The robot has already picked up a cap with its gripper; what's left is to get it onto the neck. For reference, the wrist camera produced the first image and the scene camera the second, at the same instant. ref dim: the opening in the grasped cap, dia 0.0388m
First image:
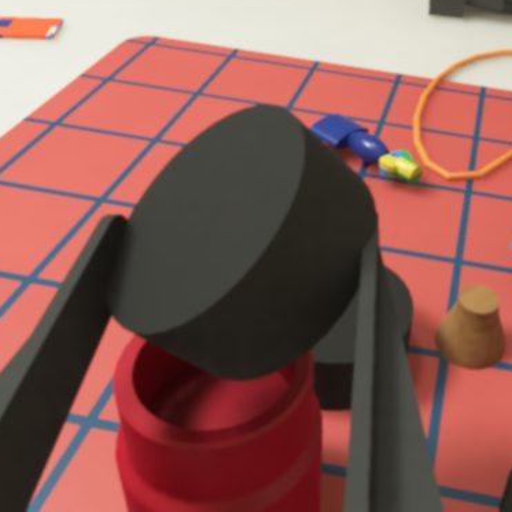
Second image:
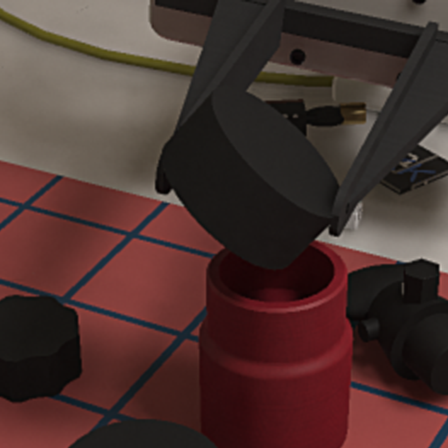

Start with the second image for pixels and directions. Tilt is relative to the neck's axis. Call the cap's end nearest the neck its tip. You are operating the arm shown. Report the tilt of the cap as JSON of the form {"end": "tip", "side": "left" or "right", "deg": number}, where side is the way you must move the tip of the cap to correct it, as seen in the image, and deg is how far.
{"end": "tip", "side": "right", "deg": 41}
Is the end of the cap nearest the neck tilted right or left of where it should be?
left
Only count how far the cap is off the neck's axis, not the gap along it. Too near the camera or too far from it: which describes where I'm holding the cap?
Too near the camera.
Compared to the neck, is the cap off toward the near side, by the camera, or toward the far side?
Toward the near side, 1.7 mm.
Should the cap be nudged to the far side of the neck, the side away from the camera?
Yes
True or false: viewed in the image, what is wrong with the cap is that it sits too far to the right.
False
